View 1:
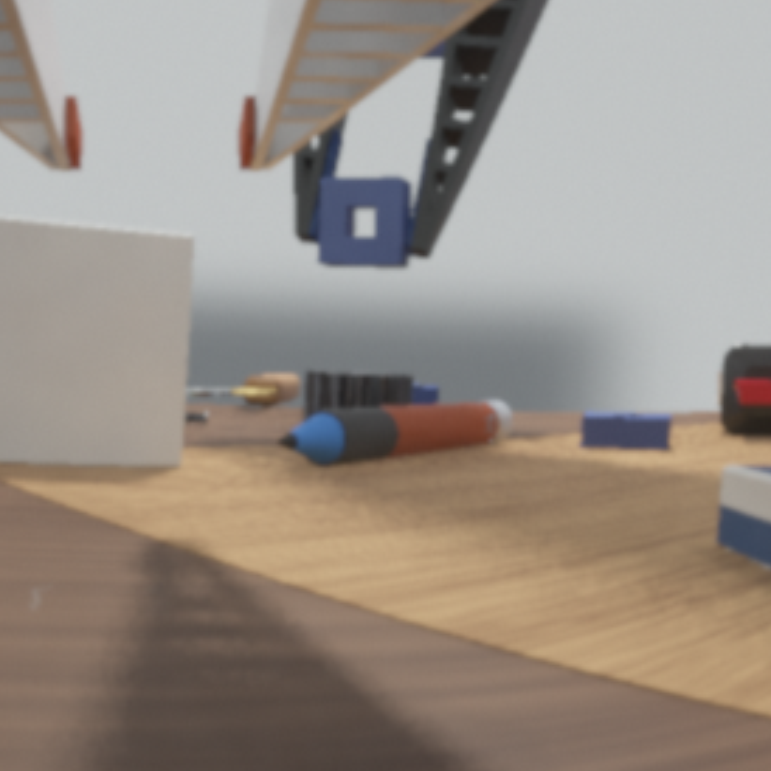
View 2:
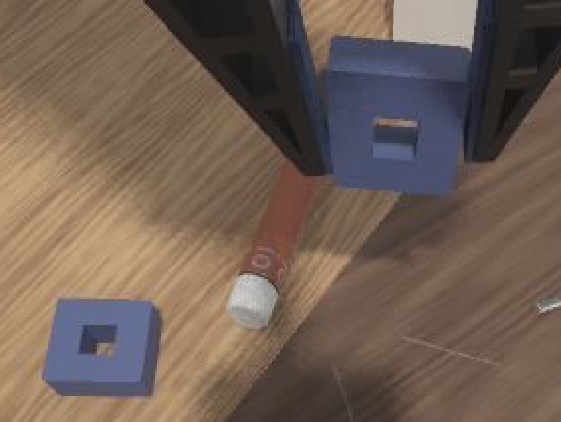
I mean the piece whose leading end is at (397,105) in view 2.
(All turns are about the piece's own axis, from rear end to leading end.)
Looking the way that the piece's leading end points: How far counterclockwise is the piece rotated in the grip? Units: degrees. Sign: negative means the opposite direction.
-6
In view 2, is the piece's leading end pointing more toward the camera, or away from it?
away
